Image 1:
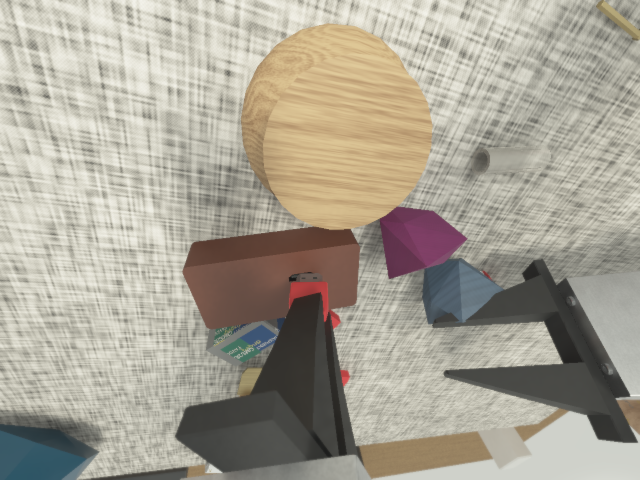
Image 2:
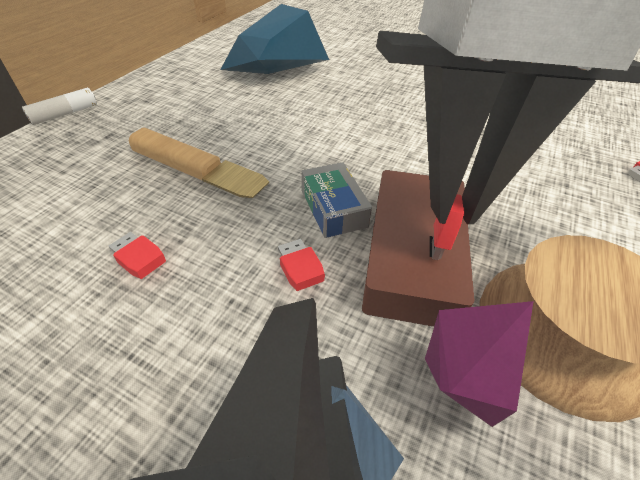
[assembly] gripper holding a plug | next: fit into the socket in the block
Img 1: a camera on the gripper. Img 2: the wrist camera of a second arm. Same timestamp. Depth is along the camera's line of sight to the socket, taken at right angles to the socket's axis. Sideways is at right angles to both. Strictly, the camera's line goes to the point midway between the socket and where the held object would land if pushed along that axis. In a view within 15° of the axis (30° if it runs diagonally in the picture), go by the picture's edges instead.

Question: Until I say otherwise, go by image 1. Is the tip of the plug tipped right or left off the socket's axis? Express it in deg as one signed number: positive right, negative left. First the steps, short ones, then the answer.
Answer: Tip at [309, 276]
10 mm back along its center line: [309, 288]
If it were straight, that would be at [312, 289]
The difference has a component of 3.0 px left
At about 1.92 px/mm, that's 3.0 / 1.92 = 1.6 mm
Its rear end leans asin(1.6 / 10) = 9° that way, so its tip points right
Answer: +9

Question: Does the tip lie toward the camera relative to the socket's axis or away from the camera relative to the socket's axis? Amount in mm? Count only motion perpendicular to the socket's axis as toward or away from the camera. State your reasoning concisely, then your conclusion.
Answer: Image 1: tip at [309, 276], socket at [301, 276]
Image 2: tip at [436, 251], socket at [434, 246]
Let g be the gap along the axis, d the offset away from image 1's camera, and s the offset to the right in image 1
s ≈ 4.3 mm
In image 1 it looks 0.7 mm out along the axis: 0.68 g + 0.73 d - 0.01 s = 0.7
In image 2 it looks -2.0 mm out along the axis: 0.7 g - 0.22 d - 0.67 s = -2.0
Solving: g = 1.2 mm, d = -0.1 mm
Answer: 0.1 mm toward

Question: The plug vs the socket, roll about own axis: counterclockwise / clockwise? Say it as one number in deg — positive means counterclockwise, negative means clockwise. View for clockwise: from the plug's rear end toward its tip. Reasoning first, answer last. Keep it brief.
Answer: Across its tip, its midline runs from [297, 276] to [322, 276]
Matched to the socket, that would run from [297, 276] to [322, 275]
So it's rolled about 2° clockwise
Answer: -2

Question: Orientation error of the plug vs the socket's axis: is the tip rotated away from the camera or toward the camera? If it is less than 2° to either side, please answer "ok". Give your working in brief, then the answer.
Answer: Tip at [309, 276]
10 mm back along its center line: [309, 288]
If it were straight, that would be at [312, 289]
The difference has a component of 1.0 px toward the camera
At about 1.35 px/mm, that's 1.0 / 1.35 = 0.7 mm
Its rear end leans asin(0.7 / 10) = 4° that way, so its tip points away from the camera
Answer: away
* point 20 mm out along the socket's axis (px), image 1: [306, 303]
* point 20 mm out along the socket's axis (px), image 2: [444, 218]
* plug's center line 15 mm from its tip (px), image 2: [445, 227]
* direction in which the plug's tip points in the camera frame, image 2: [-0.11, 0.78, 0.62]
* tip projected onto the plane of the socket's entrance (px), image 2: [435, 253]
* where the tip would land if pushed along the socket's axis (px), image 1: [309, 274]
